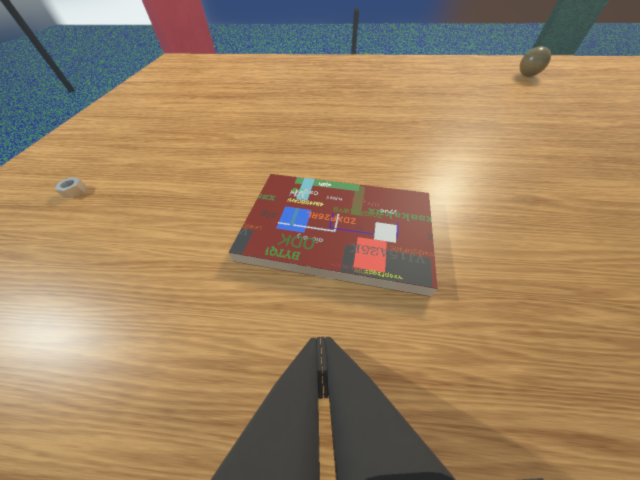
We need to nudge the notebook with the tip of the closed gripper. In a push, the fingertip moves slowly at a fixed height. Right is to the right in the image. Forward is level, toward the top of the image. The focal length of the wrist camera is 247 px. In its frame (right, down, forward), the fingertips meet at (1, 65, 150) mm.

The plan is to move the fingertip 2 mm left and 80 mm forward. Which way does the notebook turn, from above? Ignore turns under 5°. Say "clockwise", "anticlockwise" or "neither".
clockwise

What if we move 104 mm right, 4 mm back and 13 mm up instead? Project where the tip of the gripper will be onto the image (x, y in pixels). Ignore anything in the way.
(510, 347)
